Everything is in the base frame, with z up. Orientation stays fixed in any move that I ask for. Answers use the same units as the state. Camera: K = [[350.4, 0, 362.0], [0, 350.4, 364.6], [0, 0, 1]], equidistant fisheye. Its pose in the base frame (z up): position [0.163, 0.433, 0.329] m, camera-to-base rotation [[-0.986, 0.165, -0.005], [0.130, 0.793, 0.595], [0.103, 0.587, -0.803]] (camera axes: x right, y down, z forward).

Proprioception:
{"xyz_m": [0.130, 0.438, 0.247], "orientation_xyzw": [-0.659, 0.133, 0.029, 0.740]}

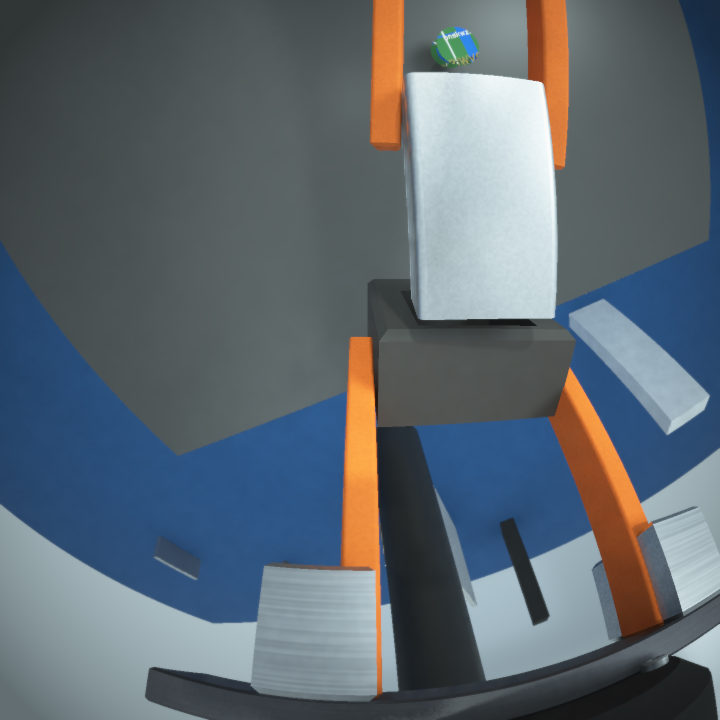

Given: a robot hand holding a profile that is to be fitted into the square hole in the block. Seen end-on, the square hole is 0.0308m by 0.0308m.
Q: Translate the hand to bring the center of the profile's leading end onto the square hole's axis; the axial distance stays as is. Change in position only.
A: [-0.001, 0.002, -0.011]
